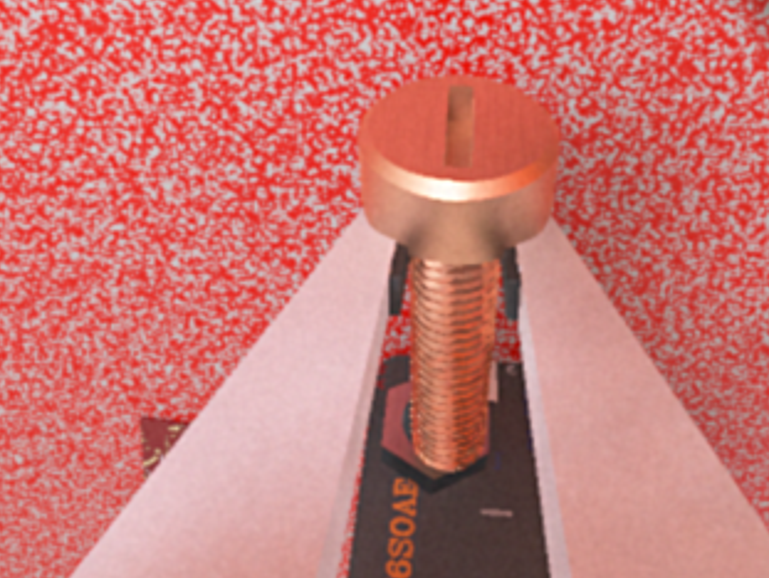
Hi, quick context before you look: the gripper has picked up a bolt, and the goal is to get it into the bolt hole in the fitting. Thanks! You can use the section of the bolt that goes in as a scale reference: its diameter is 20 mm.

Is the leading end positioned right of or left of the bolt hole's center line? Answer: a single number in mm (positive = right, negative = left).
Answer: 4.1

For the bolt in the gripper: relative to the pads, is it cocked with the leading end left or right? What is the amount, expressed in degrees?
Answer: 0 deg

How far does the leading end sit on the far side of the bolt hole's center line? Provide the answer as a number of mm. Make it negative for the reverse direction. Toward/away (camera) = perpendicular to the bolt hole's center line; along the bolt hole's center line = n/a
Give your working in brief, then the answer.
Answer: Leading end at (448, 437), bolt hole at (436, 420)
Gap along the axis ≈ 9.9 mm
Pushed straight in, it lands at (445, 457)
Its miss has a component of 34.8 px closer to the camera
Scale that way ≈ 3.29 px/mm
Offset = 34.8 / 3.29 = 10.6 mm
Answer: -10.6

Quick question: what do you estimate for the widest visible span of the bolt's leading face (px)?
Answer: 67 px

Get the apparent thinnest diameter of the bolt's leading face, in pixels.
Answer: 62 px

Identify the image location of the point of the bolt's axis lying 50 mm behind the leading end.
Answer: (453, 317)

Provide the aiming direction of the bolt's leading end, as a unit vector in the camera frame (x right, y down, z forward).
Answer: [-0.03, 0.81, 0.58]

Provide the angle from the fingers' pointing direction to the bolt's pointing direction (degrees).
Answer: 69 deg

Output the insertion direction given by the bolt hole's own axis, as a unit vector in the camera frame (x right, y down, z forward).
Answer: [-0.11, 0.81, 0.58]

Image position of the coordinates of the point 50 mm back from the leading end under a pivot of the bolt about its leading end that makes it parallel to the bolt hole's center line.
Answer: (469, 318)
